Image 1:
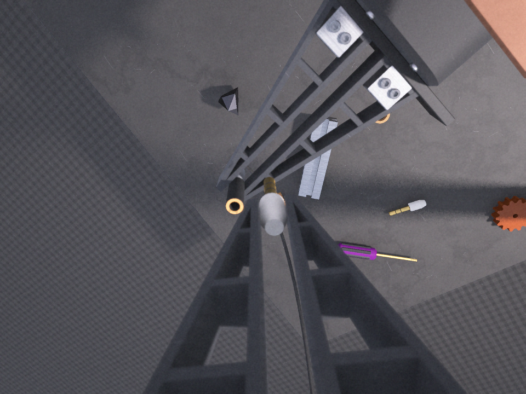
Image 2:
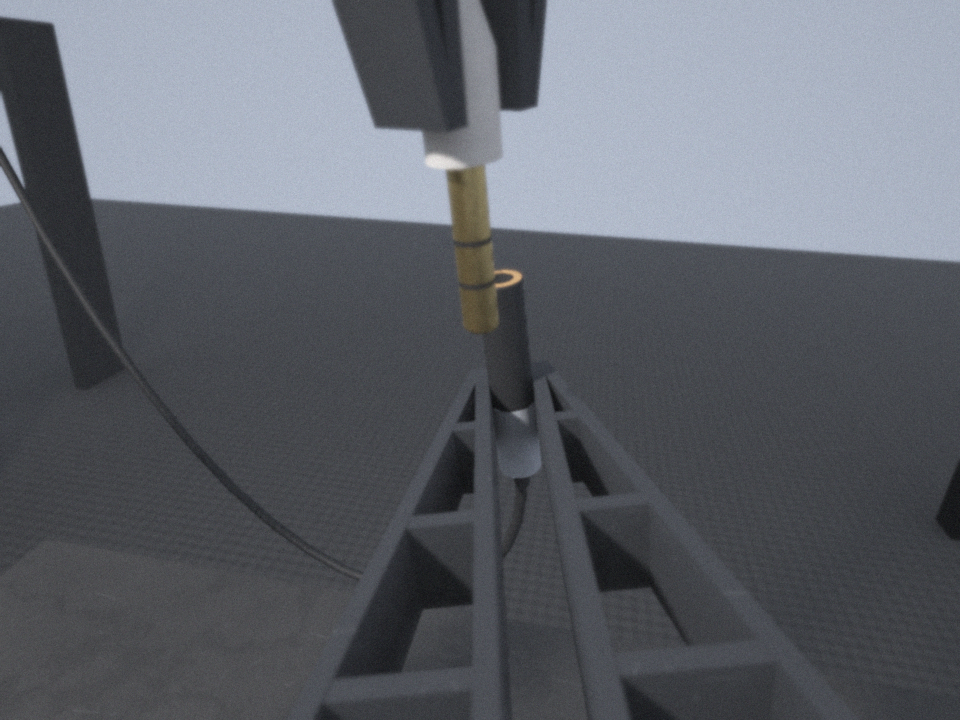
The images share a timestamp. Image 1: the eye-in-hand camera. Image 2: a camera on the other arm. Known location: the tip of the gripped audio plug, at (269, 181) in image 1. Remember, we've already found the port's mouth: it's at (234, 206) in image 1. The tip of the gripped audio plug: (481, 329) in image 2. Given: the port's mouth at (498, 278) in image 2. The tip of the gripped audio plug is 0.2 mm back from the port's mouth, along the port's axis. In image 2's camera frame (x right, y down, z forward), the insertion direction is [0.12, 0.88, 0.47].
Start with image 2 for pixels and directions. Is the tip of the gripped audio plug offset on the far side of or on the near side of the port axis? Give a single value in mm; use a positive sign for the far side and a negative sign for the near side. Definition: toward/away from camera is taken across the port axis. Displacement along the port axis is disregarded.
-25
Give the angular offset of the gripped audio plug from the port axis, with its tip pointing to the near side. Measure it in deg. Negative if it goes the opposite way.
-2
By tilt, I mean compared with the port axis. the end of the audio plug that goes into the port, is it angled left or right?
left
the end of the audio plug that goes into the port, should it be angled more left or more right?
right
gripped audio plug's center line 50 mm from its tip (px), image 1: (274, 224)
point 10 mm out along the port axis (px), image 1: (233, 214)
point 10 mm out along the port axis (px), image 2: (493, 233)
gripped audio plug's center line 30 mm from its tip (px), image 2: (464, 159)
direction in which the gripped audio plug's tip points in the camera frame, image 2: [0.09, 0.87, 0.49]
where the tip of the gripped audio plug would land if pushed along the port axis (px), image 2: (481, 330)
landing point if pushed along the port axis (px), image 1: (269, 181)
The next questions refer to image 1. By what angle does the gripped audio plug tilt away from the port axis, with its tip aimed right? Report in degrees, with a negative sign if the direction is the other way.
0
